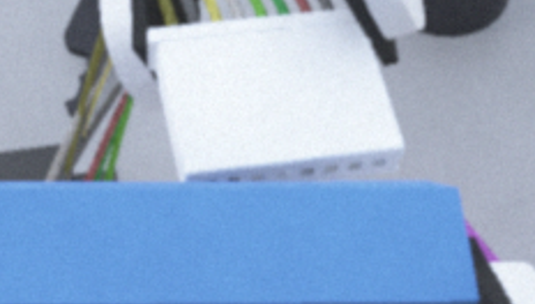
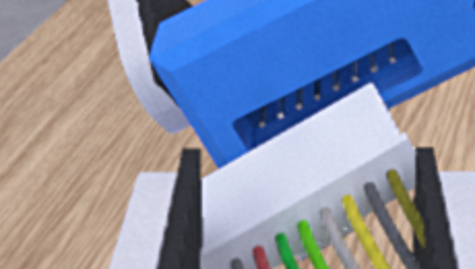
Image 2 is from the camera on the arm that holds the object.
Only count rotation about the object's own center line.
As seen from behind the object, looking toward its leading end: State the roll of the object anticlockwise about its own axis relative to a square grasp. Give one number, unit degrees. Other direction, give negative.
+29
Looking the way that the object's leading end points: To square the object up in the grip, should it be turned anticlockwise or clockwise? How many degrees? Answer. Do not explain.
29° clockwise
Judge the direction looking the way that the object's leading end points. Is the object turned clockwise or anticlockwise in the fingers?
Anticlockwise
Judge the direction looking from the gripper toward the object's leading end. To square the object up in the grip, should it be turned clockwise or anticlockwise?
Clockwise
